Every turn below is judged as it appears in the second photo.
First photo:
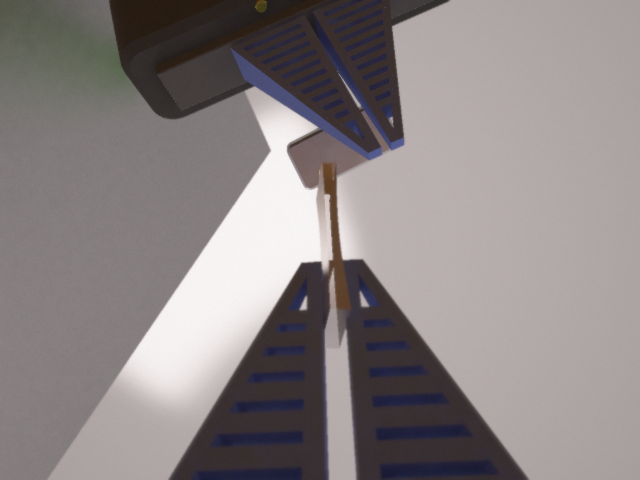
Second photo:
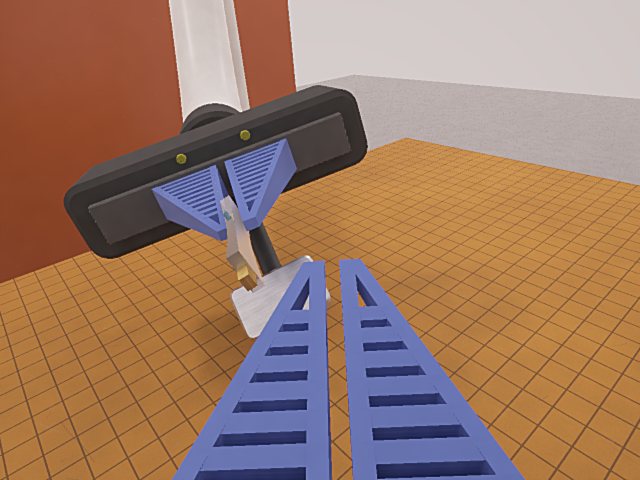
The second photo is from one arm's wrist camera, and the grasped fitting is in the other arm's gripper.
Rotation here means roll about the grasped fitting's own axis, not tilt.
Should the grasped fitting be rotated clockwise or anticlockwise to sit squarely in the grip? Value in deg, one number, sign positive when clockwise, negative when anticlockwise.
+12

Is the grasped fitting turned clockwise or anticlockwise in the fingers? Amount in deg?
anticlockwise, 12°
